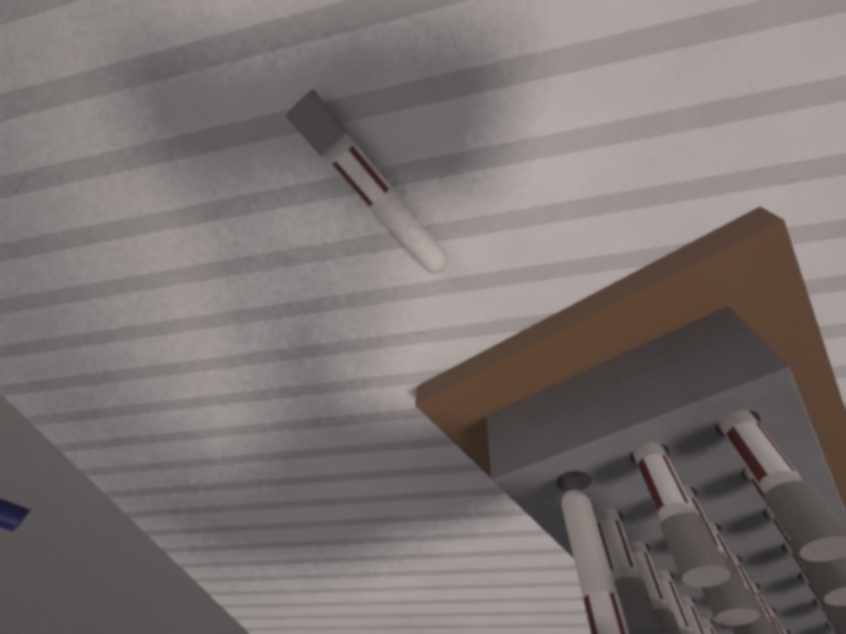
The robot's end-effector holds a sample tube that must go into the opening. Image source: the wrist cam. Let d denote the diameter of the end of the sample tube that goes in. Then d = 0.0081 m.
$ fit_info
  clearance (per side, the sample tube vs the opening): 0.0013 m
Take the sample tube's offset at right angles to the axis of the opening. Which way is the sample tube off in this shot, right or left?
It's off to the left.

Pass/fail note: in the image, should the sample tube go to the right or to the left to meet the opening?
To the right
